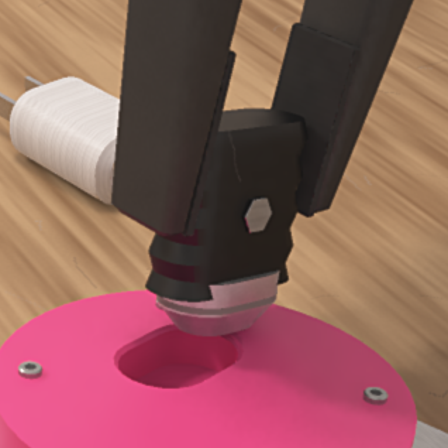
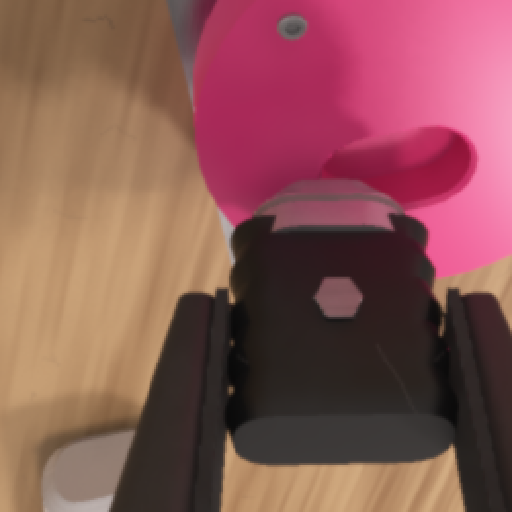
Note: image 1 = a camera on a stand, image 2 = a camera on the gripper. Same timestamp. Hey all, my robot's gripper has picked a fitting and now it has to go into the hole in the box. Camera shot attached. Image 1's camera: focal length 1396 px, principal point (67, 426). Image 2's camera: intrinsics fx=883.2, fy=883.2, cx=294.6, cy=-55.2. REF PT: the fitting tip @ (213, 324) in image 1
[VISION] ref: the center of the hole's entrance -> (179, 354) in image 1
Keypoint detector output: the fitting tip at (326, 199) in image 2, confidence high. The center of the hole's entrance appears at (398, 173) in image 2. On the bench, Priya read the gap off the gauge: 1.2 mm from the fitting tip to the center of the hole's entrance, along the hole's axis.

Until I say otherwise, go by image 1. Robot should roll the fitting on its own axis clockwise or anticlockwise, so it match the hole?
anticlockwise

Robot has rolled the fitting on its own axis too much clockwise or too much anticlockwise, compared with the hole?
clockwise

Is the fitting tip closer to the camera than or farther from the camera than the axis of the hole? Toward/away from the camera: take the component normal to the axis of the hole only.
Farther

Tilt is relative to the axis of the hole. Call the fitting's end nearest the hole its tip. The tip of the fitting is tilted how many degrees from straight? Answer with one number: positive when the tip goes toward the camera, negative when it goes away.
+8°

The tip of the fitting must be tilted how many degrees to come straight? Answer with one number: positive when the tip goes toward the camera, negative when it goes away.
-8°
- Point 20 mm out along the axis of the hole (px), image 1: (189, 265)
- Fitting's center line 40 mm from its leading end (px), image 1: (235, 133)
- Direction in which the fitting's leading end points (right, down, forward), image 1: [-0.06, 0.91, 0.40]
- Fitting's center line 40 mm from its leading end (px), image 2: (342, 420)
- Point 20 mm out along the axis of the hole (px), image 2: (425, 258)
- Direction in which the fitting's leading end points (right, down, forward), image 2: [-0.03, -0.57, 0.82]
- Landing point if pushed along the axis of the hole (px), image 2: (325, 194)
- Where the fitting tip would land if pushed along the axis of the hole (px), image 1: (213, 329)
